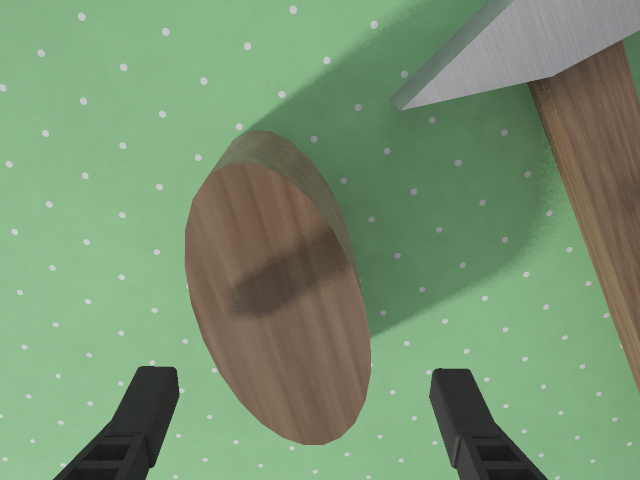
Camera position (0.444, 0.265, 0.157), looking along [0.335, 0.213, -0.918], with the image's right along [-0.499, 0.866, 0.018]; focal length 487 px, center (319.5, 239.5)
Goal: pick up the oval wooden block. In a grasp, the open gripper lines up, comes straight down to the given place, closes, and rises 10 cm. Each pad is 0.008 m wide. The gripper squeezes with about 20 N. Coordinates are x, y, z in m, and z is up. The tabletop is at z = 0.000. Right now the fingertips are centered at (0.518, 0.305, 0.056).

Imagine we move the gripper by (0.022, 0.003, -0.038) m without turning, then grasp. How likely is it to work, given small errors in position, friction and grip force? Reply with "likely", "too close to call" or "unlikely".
likely

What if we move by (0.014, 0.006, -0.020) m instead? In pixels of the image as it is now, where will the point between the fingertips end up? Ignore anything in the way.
(301, 378)

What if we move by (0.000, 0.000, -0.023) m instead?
(306, 331)

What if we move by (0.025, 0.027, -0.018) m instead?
(341, 433)

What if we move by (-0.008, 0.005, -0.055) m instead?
(329, 270)
